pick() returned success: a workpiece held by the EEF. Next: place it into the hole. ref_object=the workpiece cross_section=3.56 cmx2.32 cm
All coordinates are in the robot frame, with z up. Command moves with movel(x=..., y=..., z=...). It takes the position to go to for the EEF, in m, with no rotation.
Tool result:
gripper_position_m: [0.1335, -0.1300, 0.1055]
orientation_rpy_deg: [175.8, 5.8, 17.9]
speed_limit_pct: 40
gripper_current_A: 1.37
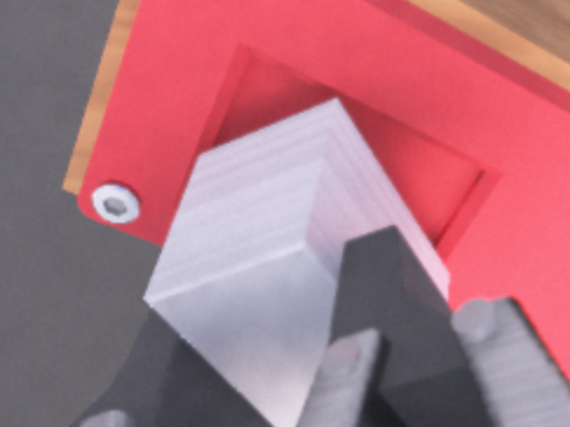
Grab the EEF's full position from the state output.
[0.1335, -0.1300, 0.1055]
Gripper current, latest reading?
1.37 A
